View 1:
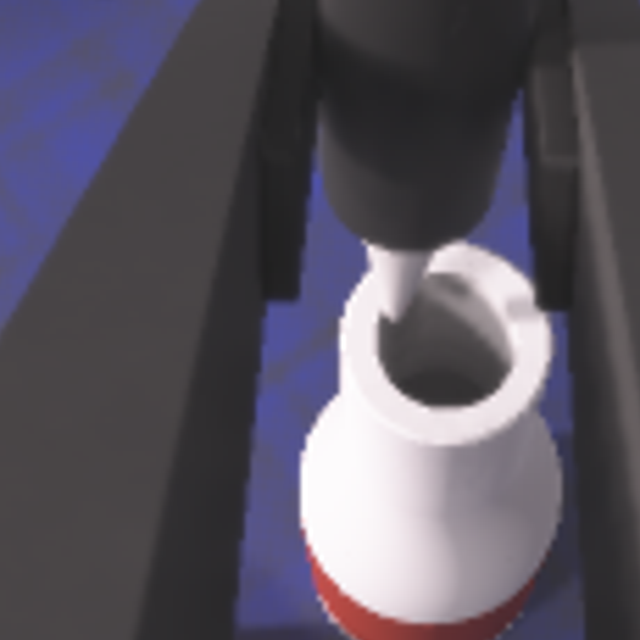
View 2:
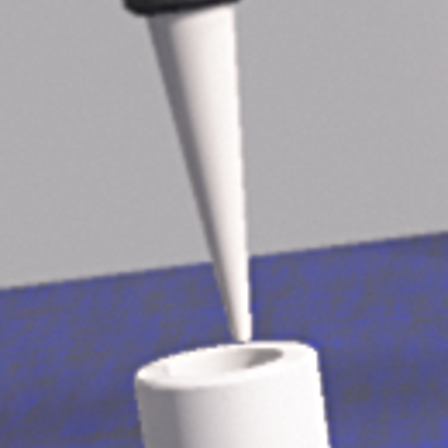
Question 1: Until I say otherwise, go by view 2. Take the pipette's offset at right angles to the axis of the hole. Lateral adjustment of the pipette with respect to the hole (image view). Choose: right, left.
Left

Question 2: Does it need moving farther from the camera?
Yes.
